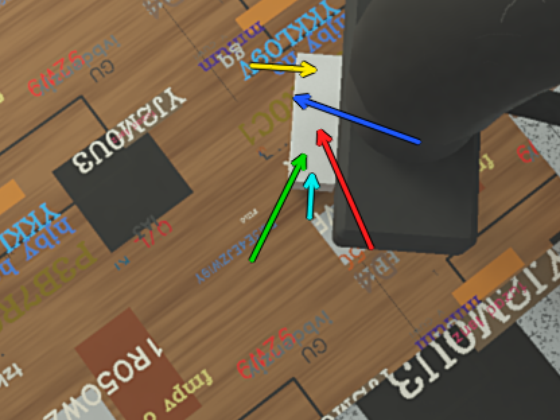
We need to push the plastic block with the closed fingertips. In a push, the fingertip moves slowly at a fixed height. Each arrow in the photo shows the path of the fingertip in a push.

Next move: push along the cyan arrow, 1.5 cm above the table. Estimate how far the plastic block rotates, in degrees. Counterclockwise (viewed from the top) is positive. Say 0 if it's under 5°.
0

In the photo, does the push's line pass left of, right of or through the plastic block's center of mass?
Through it

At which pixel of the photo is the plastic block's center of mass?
[315, 122]

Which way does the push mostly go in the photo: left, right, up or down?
up

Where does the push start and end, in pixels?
From [309, 217] to [312, 175]
